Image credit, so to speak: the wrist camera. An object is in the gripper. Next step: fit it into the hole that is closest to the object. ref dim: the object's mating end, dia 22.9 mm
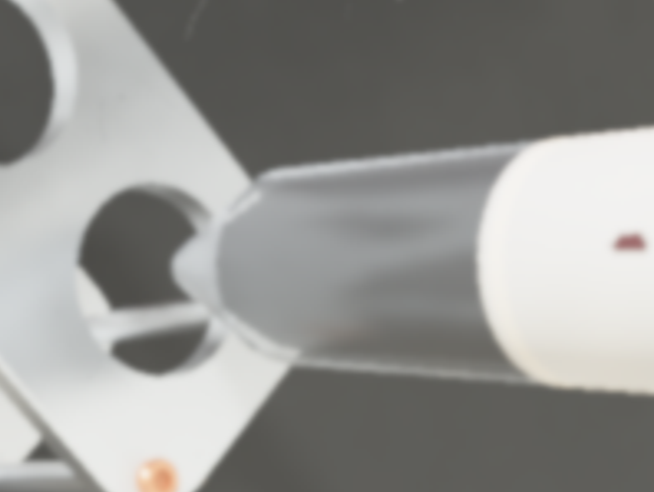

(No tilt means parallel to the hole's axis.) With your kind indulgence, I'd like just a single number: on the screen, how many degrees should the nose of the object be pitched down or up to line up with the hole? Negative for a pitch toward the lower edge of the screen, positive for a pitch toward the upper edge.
-6°
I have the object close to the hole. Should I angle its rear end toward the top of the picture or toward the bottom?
Top
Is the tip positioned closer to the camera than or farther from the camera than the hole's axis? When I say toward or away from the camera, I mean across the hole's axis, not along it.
farther
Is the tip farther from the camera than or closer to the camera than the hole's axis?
farther
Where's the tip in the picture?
(190, 268)
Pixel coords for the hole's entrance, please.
(160, 279)
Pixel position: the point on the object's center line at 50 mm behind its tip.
(484, 263)
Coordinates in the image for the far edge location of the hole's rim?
(236, 263)
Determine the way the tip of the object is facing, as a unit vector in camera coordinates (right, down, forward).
[-0.53, 0.02, 0.85]
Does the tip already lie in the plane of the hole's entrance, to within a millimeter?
yes
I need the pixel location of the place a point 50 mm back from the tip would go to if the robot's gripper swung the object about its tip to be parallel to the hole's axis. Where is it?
(481, 207)
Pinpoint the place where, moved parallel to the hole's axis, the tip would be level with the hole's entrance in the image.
(188, 268)
